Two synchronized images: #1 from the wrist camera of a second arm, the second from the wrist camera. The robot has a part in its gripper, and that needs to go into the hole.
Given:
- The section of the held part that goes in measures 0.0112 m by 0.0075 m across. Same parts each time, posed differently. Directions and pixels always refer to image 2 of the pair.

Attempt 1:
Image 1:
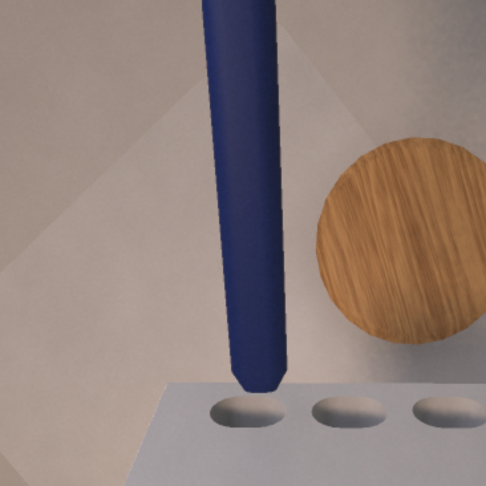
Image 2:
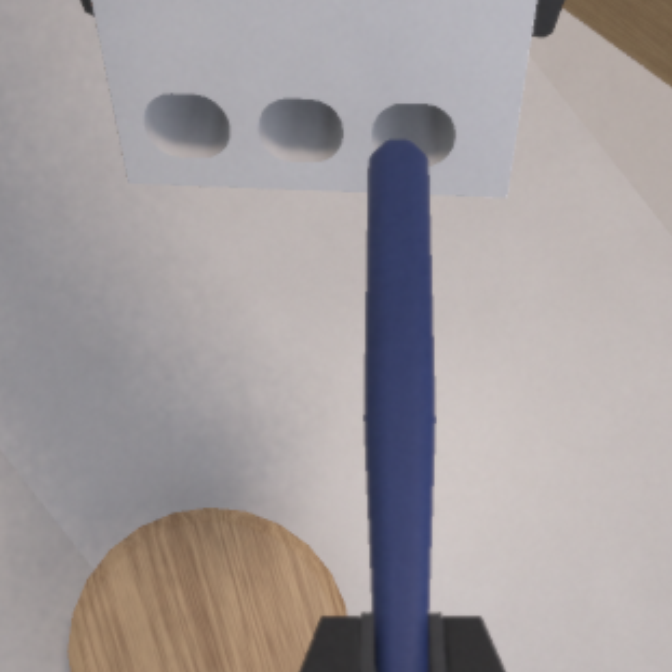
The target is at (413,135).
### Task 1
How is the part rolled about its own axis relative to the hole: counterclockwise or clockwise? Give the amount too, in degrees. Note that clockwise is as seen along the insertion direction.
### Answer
counterclockwise, 2 deg
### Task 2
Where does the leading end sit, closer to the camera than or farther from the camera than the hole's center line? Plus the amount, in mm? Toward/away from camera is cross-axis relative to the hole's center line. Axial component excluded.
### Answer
closer, 0.3 mm
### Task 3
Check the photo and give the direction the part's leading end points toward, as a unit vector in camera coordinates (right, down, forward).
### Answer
[0.00, -0.88, 0.47]

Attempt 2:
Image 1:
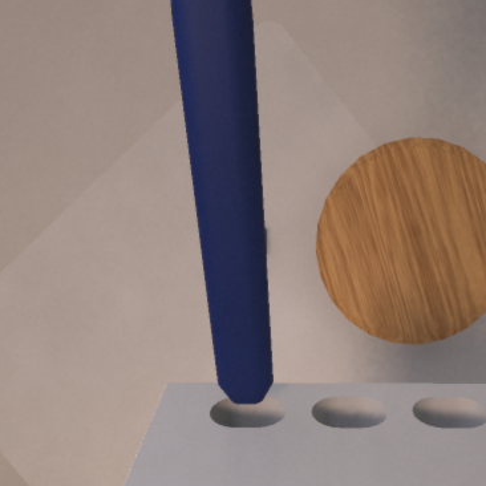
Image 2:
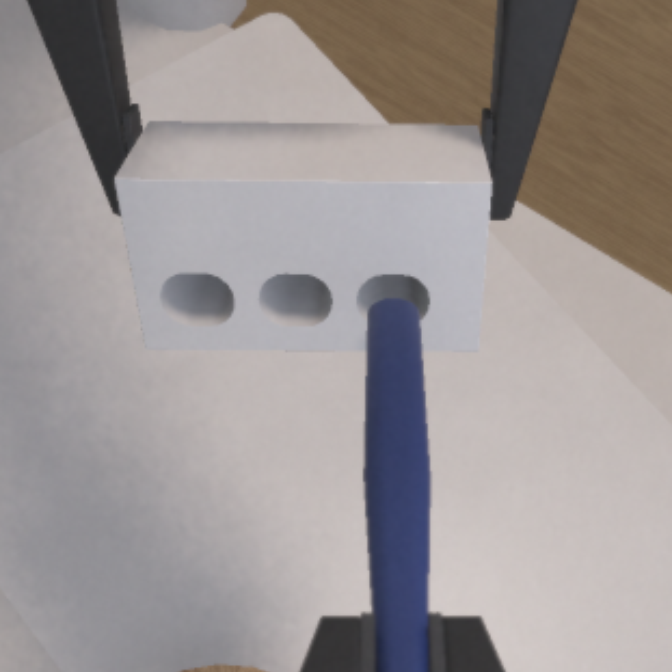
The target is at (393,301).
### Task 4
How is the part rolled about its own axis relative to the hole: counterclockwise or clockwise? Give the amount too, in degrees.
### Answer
0 deg
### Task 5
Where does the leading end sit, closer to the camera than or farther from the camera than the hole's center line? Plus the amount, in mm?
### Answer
0.0 mm
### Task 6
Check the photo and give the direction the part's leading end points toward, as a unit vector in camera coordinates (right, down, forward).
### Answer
[-0.02, -0.66, 0.75]

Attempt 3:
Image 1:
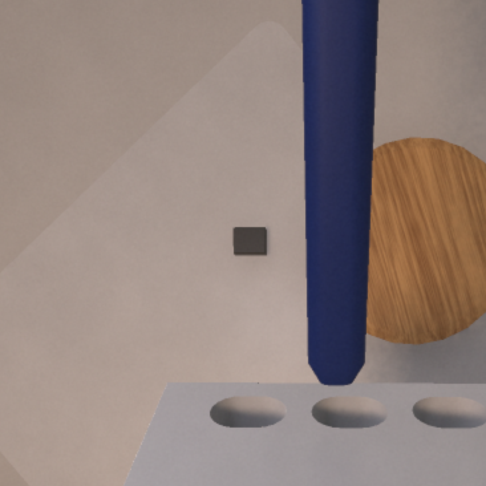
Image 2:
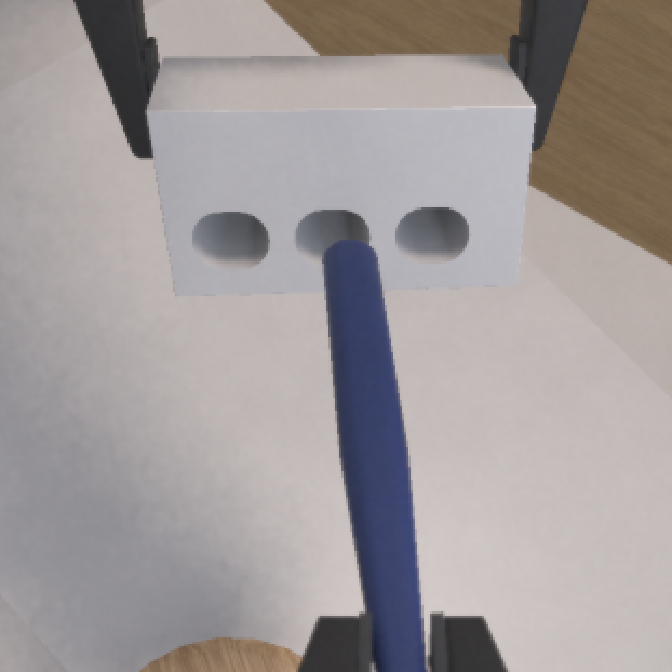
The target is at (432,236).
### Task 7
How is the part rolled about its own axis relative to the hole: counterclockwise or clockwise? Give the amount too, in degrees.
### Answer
0 deg
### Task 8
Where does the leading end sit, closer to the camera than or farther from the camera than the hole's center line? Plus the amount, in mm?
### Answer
closer, 4.8 mm
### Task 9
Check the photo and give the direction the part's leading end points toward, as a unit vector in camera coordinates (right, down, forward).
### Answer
[-0.10, -0.75, 0.65]

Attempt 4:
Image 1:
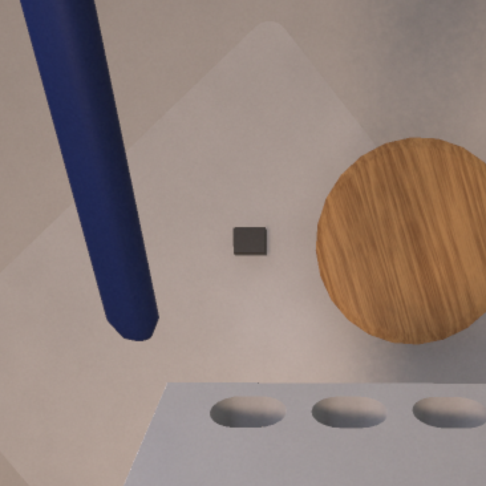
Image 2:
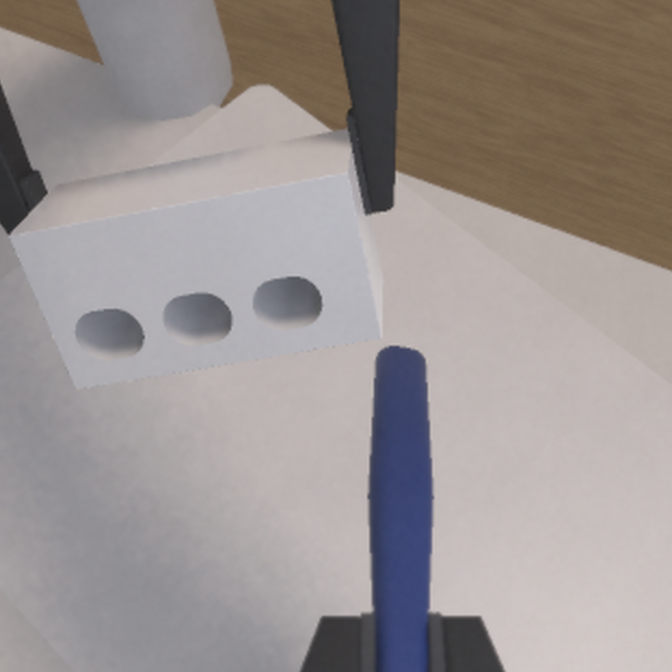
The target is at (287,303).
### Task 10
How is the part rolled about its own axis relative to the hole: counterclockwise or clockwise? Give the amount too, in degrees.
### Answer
clockwise, 20 deg
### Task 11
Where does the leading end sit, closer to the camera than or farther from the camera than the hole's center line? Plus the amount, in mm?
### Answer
farther, 4.2 mm
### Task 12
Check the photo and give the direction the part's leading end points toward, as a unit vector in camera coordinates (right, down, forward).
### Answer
[0.00, -0.56, 0.83]

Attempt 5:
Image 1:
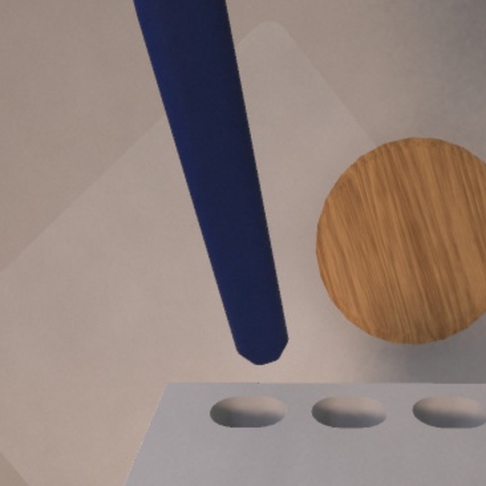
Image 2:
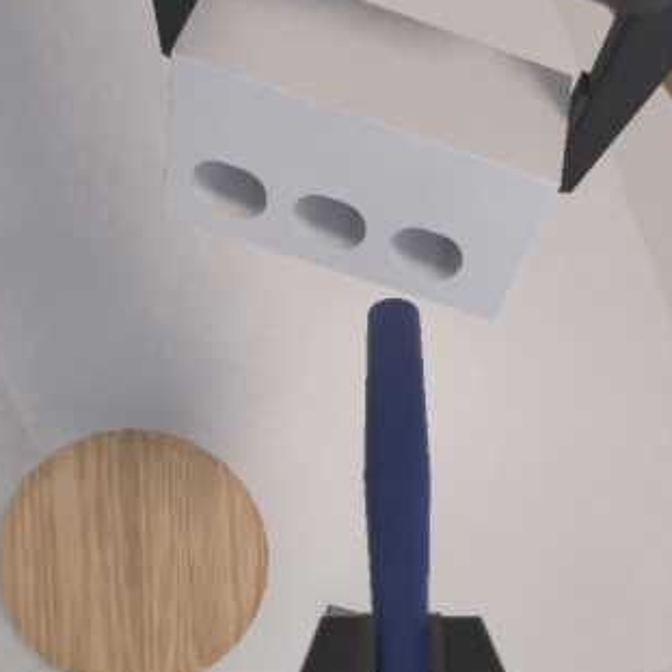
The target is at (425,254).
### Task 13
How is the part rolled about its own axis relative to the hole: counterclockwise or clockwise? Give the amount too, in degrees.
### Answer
counterclockwise, 17 deg
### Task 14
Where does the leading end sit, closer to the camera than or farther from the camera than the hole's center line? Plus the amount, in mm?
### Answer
farther, 9.6 mm
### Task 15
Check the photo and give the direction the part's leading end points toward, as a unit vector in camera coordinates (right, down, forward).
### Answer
[-0.02, -0.66, 0.75]

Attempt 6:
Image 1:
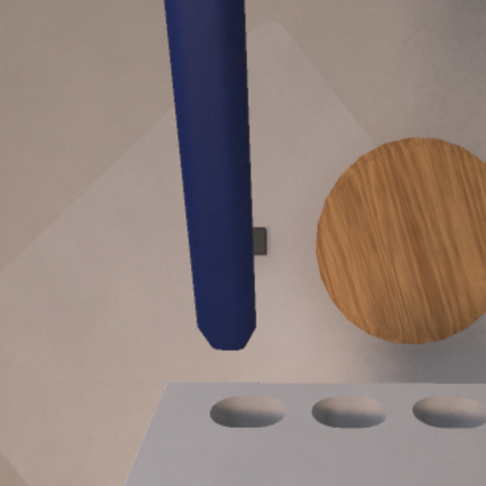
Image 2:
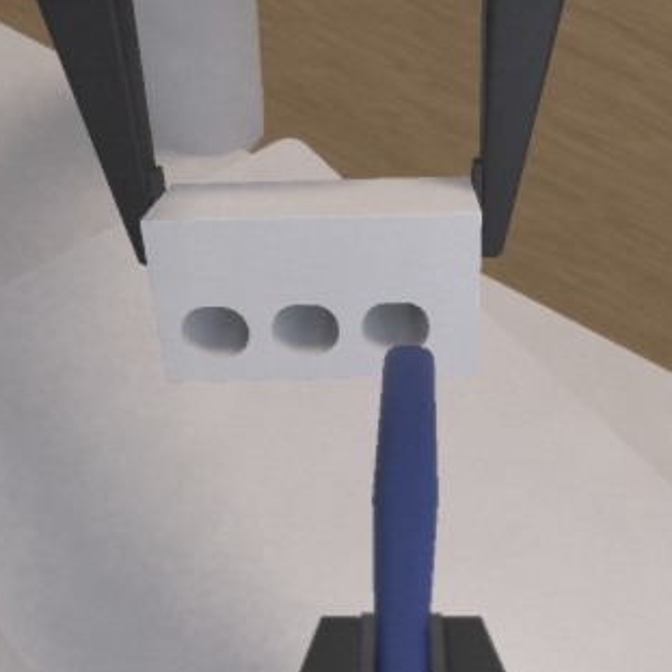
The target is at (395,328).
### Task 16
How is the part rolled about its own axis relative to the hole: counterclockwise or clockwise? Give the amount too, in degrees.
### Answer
clockwise, 2 deg
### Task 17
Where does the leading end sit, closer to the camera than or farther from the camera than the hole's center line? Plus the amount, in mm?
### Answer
farther, 1.1 mm
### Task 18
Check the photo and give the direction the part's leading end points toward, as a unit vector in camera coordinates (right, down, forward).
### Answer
[0.02, -0.57, 0.82]
